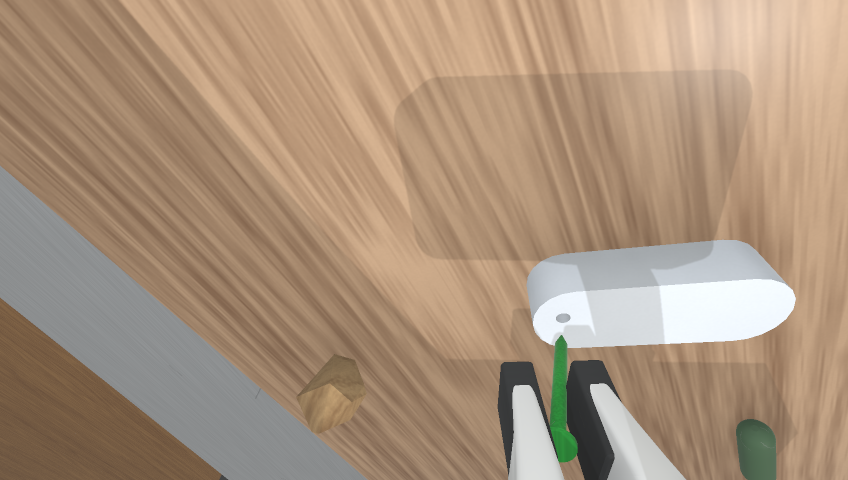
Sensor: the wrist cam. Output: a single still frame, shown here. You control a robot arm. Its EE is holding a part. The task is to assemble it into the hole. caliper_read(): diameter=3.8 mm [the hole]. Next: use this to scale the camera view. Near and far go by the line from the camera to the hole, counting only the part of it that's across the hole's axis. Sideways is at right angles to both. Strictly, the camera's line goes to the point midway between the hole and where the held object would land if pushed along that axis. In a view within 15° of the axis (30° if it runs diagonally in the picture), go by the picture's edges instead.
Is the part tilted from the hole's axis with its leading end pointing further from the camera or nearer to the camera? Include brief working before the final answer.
If it were straight, the part would be seen about 51° from end-on
It's seen about 30° from end-on
Its back end leans 51 - 30 = 21° nearer to the camera, so its leading end points further from the camera
Answer: Further

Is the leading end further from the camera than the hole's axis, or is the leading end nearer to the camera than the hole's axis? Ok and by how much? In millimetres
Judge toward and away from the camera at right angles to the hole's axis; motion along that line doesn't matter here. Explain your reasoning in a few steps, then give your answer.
Leading end at (561, 335), hole at (563, 318)
Gap along the axis ≈ 1.7 mm
Pushed straight in, it lands at (560, 330)
Its miss has a component of 12.1 px further from the camera
Scale that way ≈ 2.44 px/mm
Offset = 12.1 / 2.44 = 5.0 mm
Answer: Further, 5.0 mm

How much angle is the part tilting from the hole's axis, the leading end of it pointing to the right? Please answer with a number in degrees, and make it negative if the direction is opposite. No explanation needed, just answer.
7

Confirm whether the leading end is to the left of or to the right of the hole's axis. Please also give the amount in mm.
Left, 1.5 mm
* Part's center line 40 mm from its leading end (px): (557, 445)
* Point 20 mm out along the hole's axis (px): (578, 382)
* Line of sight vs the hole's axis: 49°
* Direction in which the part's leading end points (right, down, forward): [0.33, -0.30, 0.90]
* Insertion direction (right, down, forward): [0.09, -0.60, 0.80]
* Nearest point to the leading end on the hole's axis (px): (564, 323)
